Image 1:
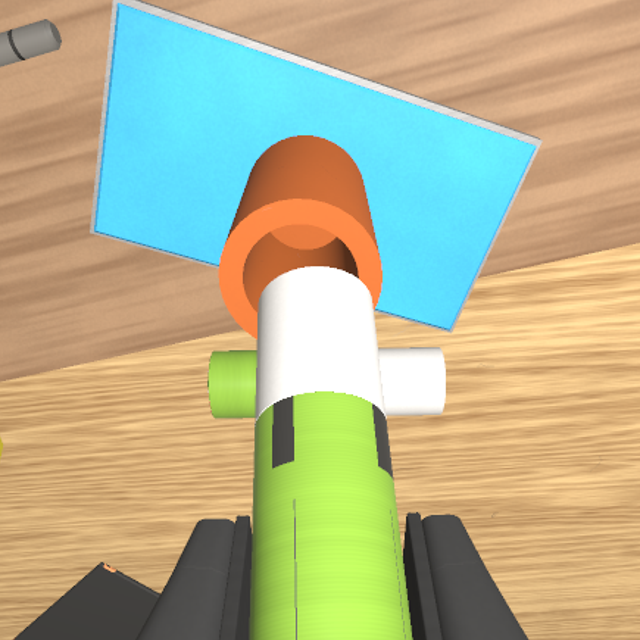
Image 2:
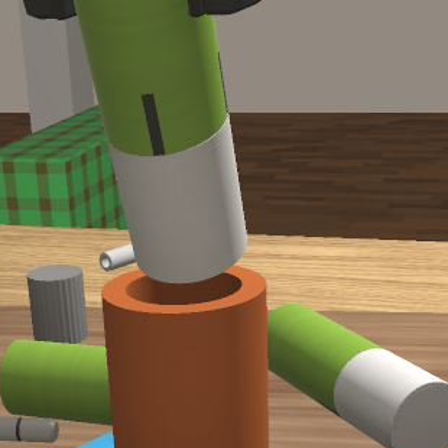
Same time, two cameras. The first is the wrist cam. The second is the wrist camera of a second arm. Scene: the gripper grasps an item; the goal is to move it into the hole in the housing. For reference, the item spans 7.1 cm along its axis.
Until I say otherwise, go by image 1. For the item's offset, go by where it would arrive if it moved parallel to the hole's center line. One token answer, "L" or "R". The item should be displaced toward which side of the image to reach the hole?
L
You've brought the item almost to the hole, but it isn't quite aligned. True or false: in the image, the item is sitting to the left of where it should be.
False
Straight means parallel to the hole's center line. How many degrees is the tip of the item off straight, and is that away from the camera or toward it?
20.9°, toward the camera
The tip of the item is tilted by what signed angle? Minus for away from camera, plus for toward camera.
+20.9°
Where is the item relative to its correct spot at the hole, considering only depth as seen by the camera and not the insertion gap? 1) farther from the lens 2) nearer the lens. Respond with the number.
1
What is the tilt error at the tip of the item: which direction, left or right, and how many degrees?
Left, 3.0°
